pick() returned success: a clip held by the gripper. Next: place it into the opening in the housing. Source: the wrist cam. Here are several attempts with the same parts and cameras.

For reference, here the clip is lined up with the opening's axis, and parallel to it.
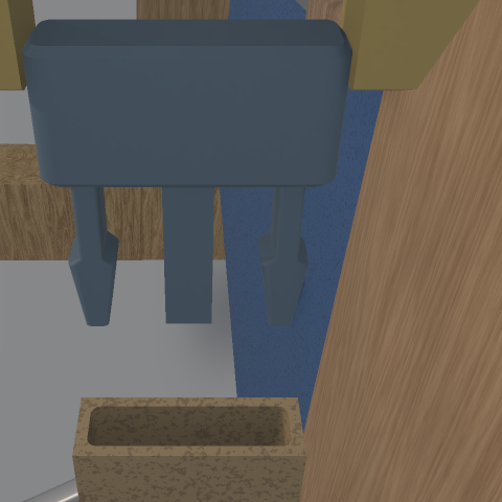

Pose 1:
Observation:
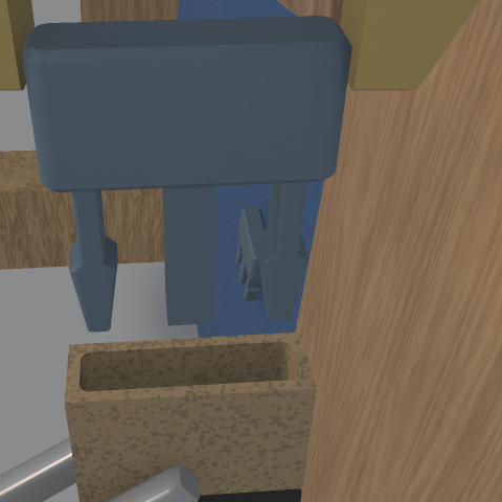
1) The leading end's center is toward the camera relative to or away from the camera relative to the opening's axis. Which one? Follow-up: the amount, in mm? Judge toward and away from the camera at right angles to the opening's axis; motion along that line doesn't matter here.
0.1 mm toward
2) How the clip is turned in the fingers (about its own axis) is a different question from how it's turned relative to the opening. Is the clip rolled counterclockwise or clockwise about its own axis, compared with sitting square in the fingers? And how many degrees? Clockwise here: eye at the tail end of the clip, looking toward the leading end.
4° counterclockwise
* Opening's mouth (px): x=188, y=365
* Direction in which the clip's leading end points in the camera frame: [0.00, 0.80, 0.60]

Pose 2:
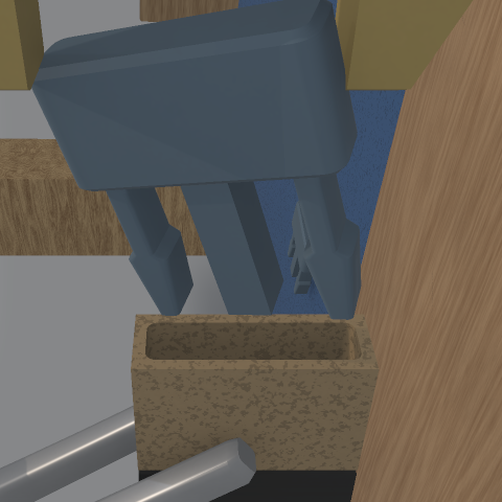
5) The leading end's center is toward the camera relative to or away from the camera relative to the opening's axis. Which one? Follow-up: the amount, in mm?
3.3 mm toward
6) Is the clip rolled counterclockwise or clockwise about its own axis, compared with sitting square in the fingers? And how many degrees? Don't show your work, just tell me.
20° clockwise
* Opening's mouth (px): x=252, y=340
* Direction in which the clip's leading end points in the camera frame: [0.30, 0.76, 0.58]

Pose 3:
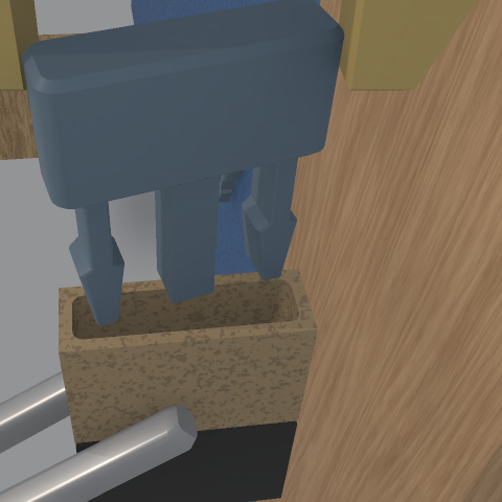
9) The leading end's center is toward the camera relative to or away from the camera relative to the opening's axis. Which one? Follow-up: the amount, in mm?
3.6 mm away
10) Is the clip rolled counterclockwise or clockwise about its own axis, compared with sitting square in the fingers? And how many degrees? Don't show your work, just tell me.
21° counterclockwise
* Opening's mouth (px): x=185, y=308
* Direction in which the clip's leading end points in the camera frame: [-0.02, 0.70, 0.71]

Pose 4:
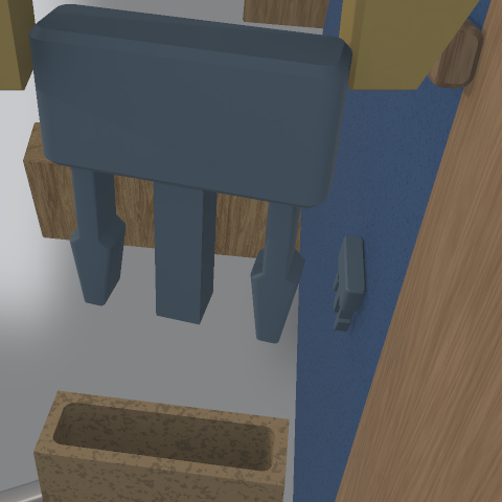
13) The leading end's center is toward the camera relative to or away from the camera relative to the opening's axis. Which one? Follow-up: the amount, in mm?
8.0 mm away
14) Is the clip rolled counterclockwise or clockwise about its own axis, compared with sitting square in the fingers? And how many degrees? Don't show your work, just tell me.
17° clockwise
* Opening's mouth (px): x=164, y=435
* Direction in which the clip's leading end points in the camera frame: [-0.02, 0.79, 0.61]

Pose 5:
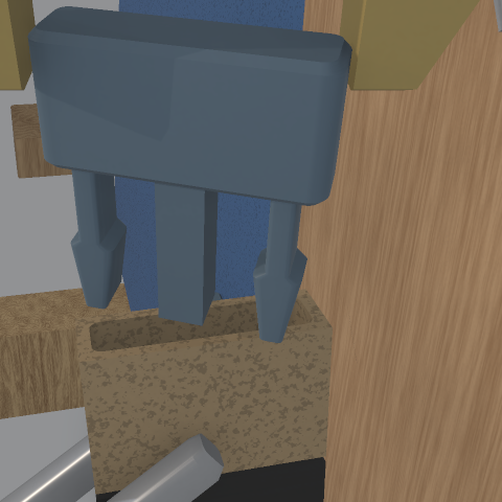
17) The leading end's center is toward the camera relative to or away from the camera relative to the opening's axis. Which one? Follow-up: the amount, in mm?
2.8 mm toward
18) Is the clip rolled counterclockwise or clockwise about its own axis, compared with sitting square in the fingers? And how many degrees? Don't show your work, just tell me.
16° clockwise
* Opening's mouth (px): x=200, y=323
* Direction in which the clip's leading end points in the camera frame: [0.00, 0.79, 0.61]

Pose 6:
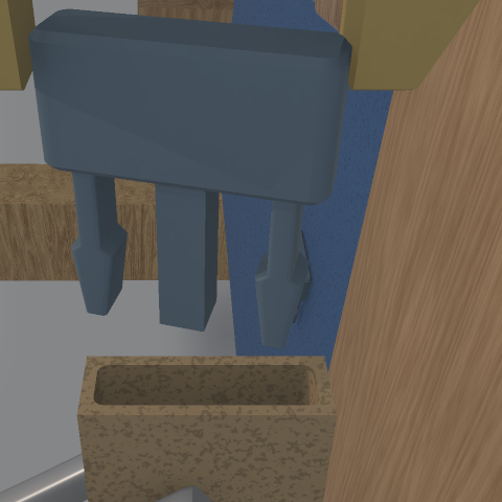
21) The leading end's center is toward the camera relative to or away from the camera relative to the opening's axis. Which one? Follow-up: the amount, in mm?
2.3 mm away
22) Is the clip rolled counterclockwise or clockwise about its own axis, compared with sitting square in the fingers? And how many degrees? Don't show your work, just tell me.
16° clockwise
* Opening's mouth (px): x=206, y=384
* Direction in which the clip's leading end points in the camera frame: [0.00, 0.82, 0.58]

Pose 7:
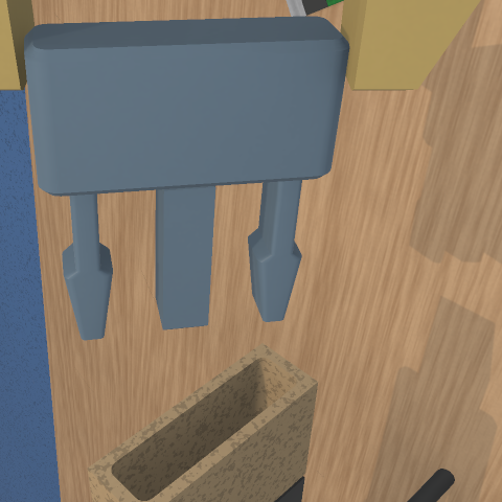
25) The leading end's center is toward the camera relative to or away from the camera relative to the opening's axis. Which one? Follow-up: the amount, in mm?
4.7 mm away
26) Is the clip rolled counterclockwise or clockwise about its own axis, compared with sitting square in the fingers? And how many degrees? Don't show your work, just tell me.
10° counterclockwise
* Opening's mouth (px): x=209, y=422
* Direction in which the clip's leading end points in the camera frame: [-0.03, 0.82, 0.58]
